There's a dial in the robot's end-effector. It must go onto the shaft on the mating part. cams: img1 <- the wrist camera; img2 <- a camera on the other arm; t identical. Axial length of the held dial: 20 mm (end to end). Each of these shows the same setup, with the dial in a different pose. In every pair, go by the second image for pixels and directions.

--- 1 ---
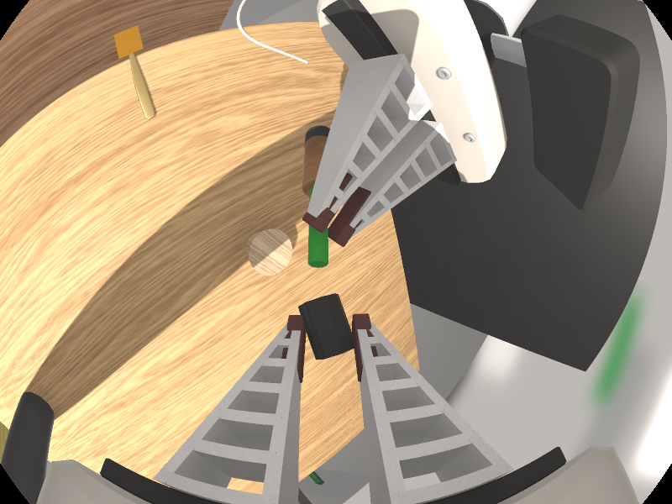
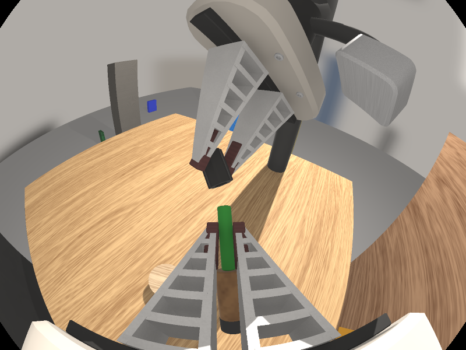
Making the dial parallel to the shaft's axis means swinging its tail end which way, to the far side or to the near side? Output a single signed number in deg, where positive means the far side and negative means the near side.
9
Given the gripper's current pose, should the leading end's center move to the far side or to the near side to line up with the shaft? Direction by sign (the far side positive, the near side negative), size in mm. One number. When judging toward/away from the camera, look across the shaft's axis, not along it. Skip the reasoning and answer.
-1
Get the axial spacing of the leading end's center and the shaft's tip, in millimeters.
13 mm

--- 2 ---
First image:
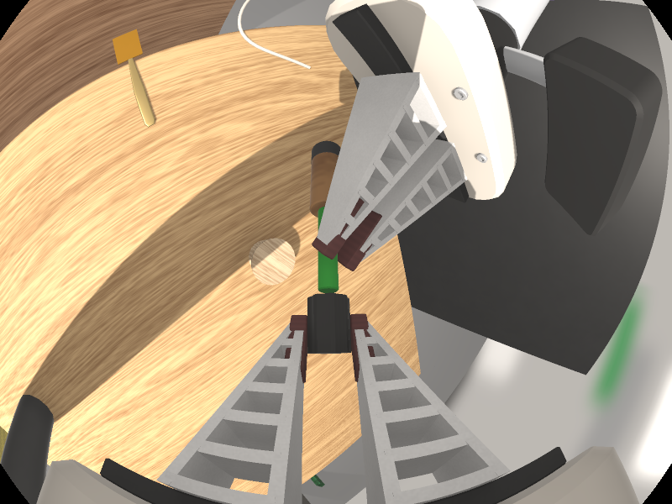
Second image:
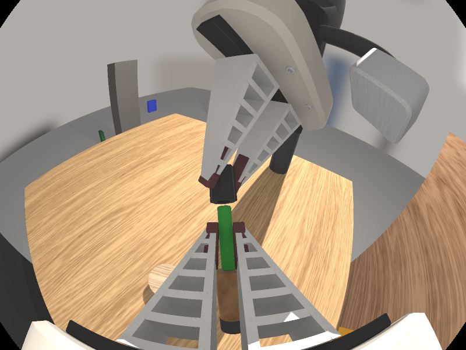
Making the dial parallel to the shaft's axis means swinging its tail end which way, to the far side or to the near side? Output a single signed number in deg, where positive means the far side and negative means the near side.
0
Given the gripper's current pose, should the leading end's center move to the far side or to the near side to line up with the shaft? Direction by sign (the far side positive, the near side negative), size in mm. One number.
0
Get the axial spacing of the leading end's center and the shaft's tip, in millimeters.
3 mm

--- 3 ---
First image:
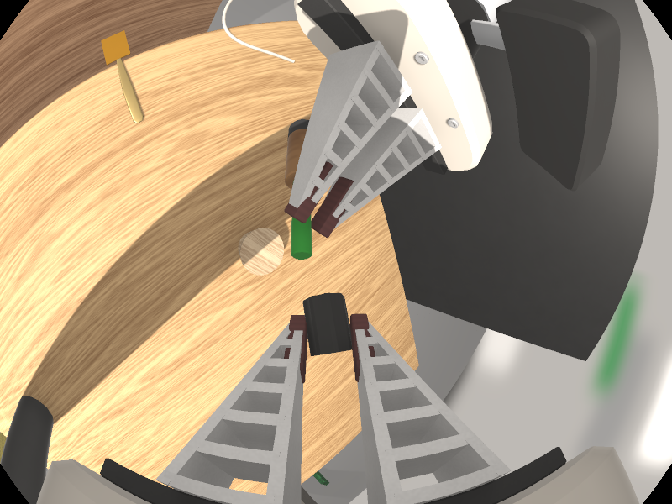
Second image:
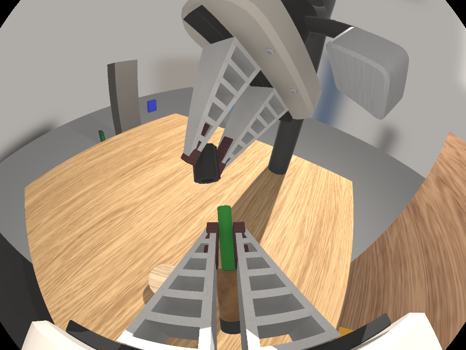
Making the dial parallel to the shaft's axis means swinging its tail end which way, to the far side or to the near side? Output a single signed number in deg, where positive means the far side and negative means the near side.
4
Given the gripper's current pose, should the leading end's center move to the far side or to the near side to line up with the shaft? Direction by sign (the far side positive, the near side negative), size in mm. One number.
2
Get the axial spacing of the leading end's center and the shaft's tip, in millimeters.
15 mm

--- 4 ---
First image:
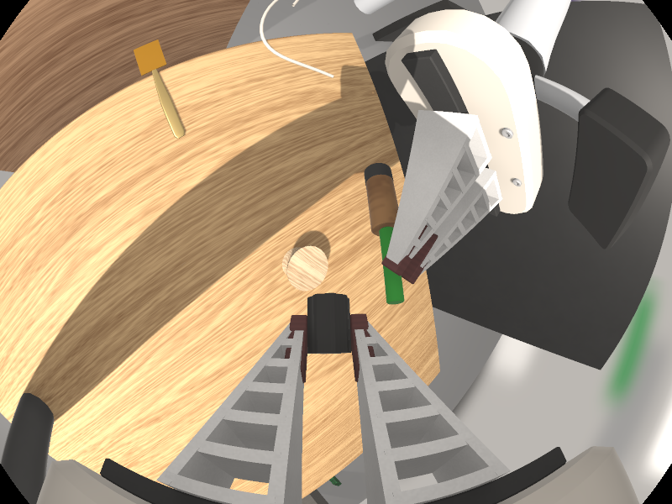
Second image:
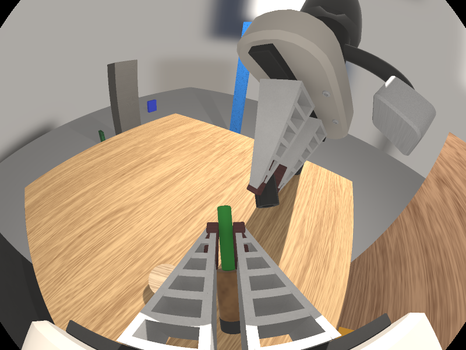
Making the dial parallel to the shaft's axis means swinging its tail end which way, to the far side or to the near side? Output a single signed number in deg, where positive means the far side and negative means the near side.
0
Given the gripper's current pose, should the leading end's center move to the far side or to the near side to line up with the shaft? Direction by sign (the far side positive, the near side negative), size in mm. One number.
-17
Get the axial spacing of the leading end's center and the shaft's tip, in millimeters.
0 mm
